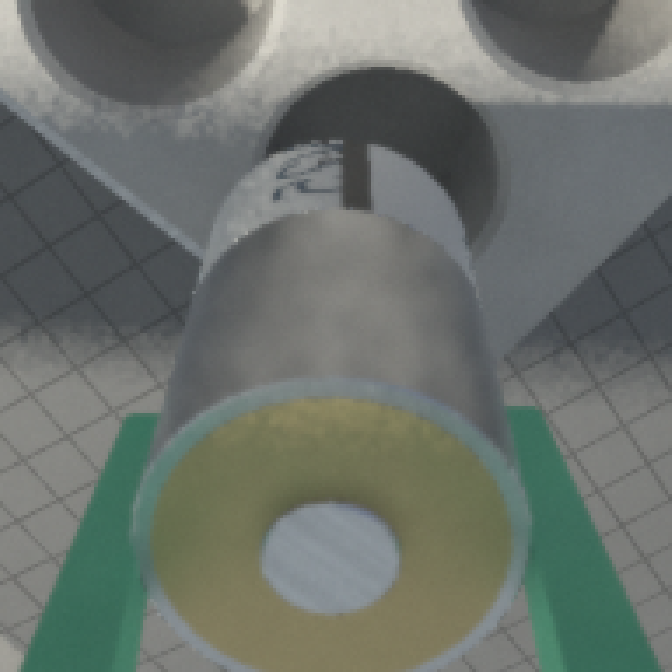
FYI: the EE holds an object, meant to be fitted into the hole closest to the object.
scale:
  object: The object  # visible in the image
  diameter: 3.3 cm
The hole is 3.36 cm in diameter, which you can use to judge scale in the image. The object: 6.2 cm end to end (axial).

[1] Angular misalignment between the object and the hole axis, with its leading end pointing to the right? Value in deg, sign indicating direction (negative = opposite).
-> 1
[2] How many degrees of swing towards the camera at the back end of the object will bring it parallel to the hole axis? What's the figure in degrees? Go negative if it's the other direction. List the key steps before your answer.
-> Leading end at (338, 262)
50 mm back along its center line: (333, 480)
If it were straight, that would be at (346, 508)
The difference has a component of 27.5 px nearer to the camera
At about 8.67 px/mm, that's 27.5 / 8.67 = 3.2 mm
Its back end leans asin(3.2 / 50) = 4° that way, so its leading end points further from the camera
Answer: -4
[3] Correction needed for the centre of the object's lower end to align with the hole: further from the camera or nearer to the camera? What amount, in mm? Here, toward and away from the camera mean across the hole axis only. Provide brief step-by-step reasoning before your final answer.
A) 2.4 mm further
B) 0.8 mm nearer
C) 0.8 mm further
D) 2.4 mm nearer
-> Leading end at (338, 262), hole at (381, 184)
Gap along the axis ≈ 18.4 mm
Pushed straight in, it lands at (336, 204)
Its miss has a component of 16.0 px further from the camera
Scale that way ≈ 6.54 px/mm
Offset = 16.0 / 6.54 = 2.4 mm
Answer: D
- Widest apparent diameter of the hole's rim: 239 px
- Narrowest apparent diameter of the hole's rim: 218 px
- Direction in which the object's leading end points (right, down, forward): [0.01, -0.27, 0.96]
